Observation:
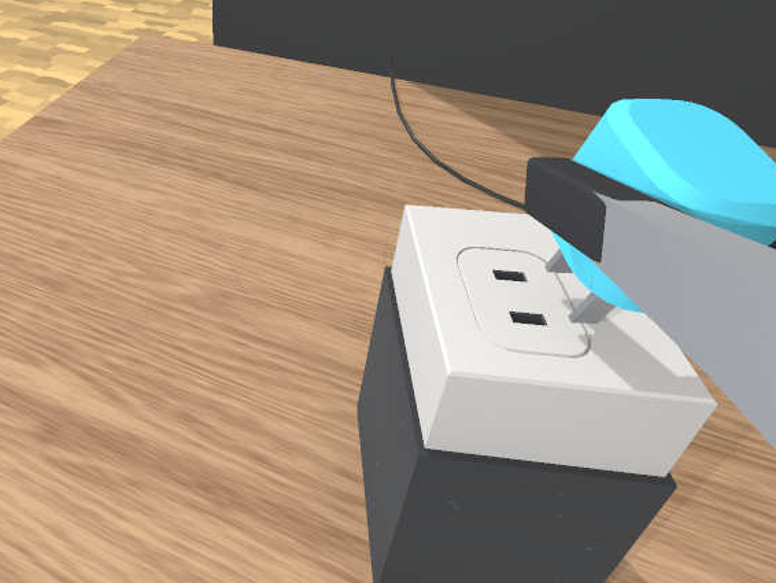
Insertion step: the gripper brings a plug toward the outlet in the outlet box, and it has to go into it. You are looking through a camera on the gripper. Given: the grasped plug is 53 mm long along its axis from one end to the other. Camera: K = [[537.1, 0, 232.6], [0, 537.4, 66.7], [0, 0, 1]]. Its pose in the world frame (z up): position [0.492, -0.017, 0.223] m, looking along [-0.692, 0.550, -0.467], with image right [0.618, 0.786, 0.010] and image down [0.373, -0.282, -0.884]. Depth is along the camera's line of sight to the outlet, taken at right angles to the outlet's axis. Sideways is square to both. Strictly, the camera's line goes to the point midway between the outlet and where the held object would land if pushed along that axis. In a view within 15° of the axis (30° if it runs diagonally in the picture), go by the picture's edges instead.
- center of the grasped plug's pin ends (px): x=569, y=294
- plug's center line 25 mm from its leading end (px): x=623, y=236
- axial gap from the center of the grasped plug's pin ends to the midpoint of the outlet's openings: 3.3 mm
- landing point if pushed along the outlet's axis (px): x=565, y=304
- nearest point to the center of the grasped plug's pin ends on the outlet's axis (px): x=521, y=287
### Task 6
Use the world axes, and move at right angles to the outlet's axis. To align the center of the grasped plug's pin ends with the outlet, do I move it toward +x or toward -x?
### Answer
-x
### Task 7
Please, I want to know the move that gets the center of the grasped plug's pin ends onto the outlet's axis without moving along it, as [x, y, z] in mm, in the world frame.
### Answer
[-8.2, -6.9, 0.0]
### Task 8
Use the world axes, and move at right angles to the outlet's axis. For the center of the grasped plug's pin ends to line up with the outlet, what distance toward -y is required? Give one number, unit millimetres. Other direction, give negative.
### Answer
6.9
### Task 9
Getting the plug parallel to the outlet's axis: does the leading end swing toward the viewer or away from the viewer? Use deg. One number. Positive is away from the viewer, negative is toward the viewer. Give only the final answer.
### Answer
-6
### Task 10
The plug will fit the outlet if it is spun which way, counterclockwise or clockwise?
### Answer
clockwise
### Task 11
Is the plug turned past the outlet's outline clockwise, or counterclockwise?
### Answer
counterclockwise
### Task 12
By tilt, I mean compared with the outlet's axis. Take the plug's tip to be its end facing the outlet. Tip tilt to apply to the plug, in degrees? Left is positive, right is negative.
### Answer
-10°
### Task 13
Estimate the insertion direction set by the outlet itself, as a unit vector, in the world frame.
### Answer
[0.00, 0.00, -1.00]
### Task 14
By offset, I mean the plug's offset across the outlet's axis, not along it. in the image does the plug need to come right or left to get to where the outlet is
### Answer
left
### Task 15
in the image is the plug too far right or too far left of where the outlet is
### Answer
too far right
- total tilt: 12°
